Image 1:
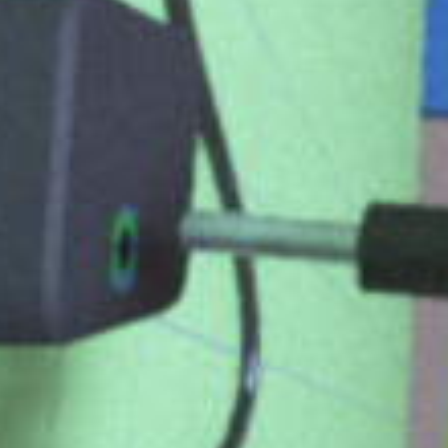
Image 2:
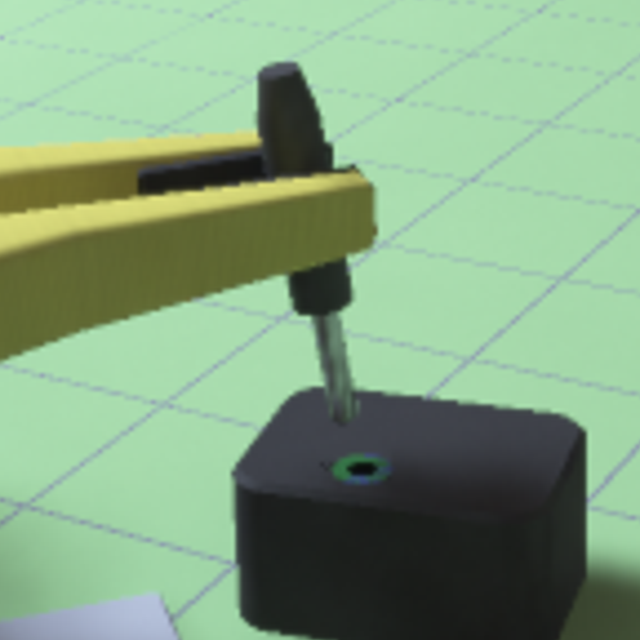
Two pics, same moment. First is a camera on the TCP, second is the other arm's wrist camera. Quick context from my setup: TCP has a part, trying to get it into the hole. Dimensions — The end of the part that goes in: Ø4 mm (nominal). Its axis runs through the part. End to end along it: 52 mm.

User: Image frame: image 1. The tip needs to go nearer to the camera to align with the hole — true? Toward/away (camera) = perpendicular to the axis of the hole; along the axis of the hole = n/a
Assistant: No
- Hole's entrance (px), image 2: [362, 469]
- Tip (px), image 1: [182, 229]
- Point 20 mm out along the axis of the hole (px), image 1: [329, 252]

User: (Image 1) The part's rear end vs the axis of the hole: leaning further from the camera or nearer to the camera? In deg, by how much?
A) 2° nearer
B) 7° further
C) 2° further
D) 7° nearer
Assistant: D

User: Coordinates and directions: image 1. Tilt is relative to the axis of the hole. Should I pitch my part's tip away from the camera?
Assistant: No.
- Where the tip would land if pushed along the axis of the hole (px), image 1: [115, 228]
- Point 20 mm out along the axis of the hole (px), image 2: [358, 336]
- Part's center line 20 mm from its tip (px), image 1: [388, 247]

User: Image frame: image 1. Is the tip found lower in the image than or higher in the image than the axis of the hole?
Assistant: Higher
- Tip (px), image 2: [344, 418]
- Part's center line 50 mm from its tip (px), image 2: [281, 82]
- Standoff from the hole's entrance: 6.3 mm
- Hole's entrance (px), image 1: [124, 249]
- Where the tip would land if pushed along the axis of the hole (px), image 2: [346, 459]
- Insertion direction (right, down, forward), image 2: [0.03, 0.94, 0.33]
